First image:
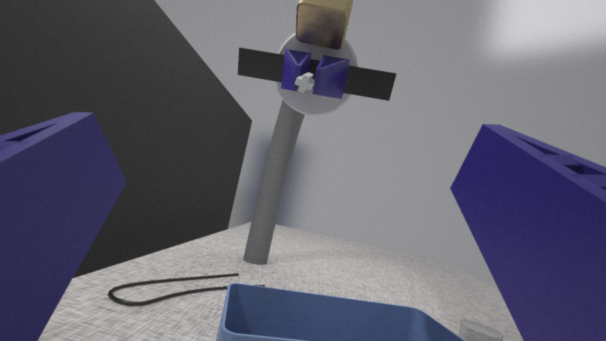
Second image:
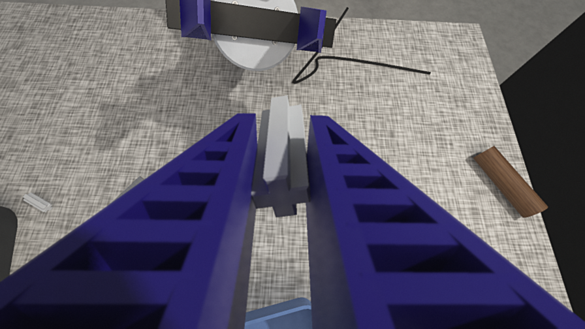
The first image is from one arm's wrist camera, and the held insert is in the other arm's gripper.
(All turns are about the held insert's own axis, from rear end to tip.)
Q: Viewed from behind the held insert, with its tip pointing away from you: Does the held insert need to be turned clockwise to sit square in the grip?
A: yes

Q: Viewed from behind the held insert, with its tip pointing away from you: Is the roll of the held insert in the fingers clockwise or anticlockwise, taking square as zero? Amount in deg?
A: 11.7 degrees anticlockwise

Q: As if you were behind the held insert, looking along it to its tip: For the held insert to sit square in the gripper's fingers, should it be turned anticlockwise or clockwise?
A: clockwise
